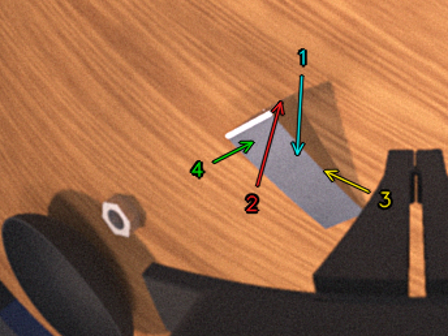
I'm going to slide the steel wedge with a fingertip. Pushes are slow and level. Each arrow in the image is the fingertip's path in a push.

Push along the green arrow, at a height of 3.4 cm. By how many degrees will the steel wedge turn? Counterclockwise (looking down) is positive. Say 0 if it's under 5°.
-19
